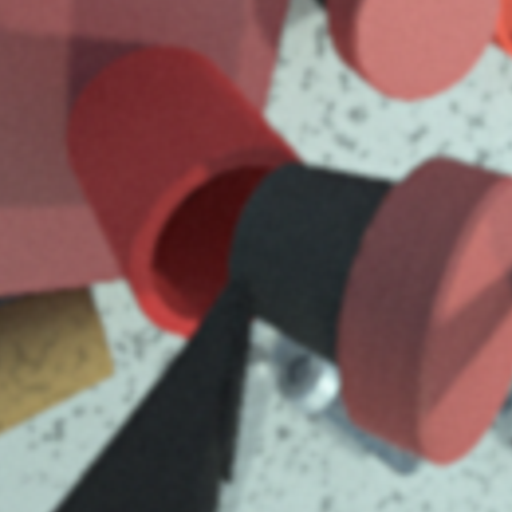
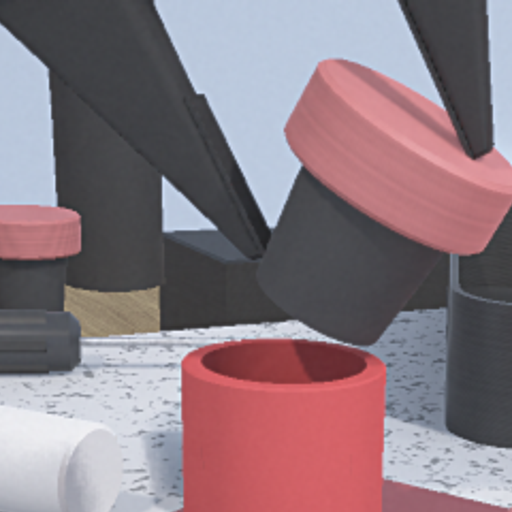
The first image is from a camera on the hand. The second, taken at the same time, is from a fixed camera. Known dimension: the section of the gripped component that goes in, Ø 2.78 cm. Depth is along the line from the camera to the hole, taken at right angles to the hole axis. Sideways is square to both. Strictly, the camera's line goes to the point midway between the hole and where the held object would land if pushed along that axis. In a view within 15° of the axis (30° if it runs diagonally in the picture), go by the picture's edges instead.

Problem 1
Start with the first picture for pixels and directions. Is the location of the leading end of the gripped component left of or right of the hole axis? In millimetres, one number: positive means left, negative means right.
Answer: -6.1
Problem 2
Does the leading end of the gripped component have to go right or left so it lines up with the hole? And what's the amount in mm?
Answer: left, 6.1 mm
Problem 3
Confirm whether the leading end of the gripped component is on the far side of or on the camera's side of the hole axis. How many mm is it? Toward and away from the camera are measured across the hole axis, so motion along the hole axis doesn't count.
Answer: camera's side, 3.4 mm
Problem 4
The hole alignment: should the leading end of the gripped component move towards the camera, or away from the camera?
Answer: away
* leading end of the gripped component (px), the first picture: (277, 236)
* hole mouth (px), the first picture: (234, 244)
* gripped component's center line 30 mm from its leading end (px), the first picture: (443, 299)
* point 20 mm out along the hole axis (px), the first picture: (283, 316)
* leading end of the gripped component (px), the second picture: (318, 305)
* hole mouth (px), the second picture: (284, 362)
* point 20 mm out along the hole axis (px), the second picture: (285, 248)
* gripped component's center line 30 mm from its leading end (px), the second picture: (402, 160)
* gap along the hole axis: 9.4 mm
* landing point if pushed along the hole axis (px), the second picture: (317, 357)
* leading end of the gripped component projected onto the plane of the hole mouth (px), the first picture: (254, 206)
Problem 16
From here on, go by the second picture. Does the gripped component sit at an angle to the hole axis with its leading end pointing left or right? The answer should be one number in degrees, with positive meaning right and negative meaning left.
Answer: -27
